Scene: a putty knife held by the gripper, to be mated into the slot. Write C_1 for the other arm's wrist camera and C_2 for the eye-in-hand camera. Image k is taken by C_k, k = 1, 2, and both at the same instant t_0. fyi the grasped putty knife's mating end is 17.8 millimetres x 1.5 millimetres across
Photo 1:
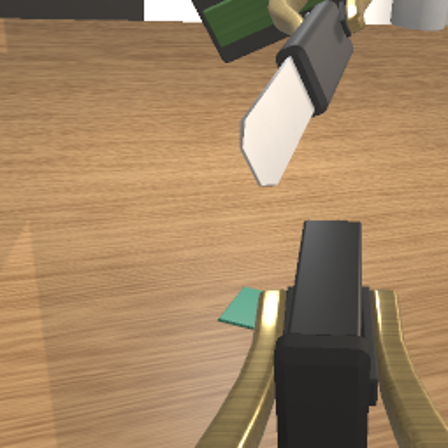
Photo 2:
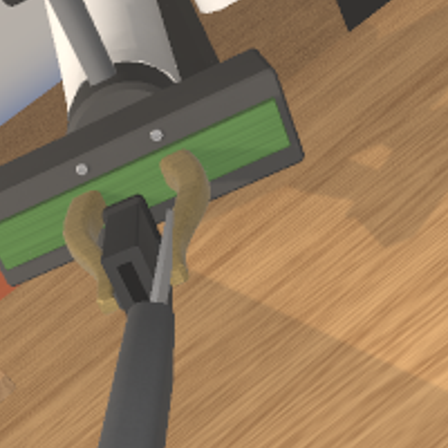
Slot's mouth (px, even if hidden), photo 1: (332, 276)
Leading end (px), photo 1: (250, 167)
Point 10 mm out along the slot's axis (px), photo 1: (334, 252)
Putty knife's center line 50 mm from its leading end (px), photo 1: (293, 96)
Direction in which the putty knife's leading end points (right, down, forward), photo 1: [-0.15, 0.48, -0.86]
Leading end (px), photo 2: (171, 228)
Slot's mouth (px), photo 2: (137, 293)
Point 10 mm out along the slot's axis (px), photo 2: (137, 307)
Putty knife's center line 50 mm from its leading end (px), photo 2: (156, 317)
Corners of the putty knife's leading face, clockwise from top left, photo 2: (170, 211), (173, 211), (172, 245), (170, 245)
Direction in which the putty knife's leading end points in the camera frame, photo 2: [0.13, -0.57, 0.81]
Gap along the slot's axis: 14 mm
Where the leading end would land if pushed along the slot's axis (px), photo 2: (170, 211)
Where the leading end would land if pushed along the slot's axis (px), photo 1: (241, 195)
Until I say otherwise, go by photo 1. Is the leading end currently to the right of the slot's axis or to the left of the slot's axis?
Left
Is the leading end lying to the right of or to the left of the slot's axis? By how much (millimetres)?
Left, 23 mm
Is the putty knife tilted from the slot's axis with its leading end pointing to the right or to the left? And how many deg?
Left, 6°
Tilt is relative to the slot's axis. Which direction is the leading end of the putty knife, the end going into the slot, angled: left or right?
left
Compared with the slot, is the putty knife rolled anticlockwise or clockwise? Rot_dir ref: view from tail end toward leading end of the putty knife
Clockwise
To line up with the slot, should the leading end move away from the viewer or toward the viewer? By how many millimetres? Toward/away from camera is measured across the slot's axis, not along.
Away, 16 mm
